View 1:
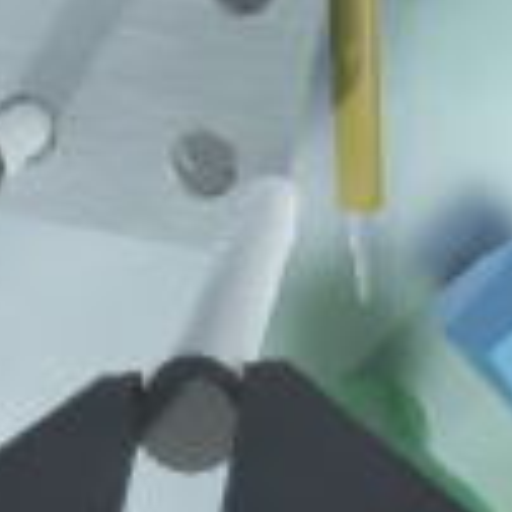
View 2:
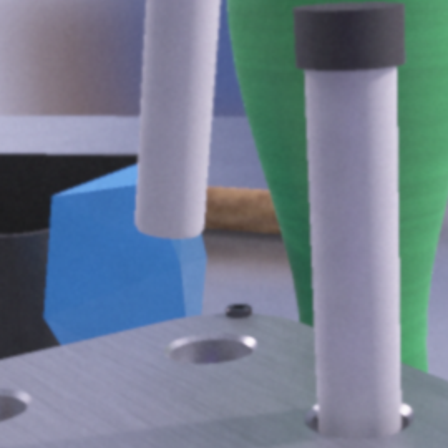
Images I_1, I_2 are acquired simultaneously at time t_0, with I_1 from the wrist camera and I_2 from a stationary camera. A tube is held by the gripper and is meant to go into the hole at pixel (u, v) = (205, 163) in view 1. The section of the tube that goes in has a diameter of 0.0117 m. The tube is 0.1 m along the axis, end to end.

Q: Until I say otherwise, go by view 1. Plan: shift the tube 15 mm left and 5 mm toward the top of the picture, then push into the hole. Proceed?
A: Not yet. Swing the tube's tail end 6 degrees right and 5 degrees toward the top of the picture, pivoting on its tip. Then make that move, and slide it straight in.

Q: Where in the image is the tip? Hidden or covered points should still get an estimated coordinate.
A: (273, 202)

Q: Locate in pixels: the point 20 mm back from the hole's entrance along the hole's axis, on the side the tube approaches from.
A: (198, 179)

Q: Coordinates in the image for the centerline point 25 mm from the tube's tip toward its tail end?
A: (258, 241)

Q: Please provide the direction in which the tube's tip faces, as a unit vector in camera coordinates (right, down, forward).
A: [0.10, -0.40, 0.91]

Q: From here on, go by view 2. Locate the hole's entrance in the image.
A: (210, 348)

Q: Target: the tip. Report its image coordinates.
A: (168, 230)

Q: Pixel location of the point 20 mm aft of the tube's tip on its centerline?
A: (176, 113)

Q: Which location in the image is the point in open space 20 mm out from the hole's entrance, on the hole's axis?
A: (202, 230)

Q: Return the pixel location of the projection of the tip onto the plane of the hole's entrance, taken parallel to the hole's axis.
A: (176, 324)

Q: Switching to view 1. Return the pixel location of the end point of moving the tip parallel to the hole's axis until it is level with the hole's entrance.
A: (273, 187)

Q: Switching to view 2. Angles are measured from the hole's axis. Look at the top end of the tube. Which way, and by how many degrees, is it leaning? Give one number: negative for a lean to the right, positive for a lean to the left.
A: -8°

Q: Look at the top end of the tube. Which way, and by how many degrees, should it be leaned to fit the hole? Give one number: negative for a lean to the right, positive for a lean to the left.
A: +8°
